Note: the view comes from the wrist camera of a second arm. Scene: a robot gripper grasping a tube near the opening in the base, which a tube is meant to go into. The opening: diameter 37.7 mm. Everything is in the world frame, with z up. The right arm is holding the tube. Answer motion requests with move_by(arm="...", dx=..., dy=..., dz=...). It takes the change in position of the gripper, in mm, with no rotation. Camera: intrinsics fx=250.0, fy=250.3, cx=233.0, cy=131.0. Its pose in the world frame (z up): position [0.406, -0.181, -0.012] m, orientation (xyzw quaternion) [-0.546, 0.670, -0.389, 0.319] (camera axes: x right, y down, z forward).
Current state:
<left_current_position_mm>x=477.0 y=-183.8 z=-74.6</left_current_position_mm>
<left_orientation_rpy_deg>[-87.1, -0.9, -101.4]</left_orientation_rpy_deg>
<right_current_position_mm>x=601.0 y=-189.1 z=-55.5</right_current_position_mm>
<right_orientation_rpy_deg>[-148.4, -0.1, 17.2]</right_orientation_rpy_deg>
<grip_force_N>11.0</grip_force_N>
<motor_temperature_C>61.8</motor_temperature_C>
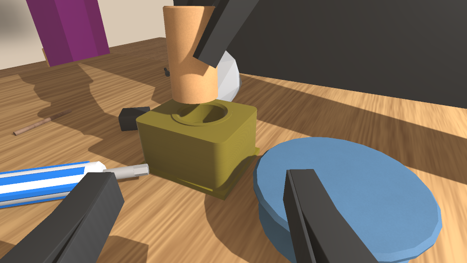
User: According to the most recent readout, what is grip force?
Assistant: 11.0 N
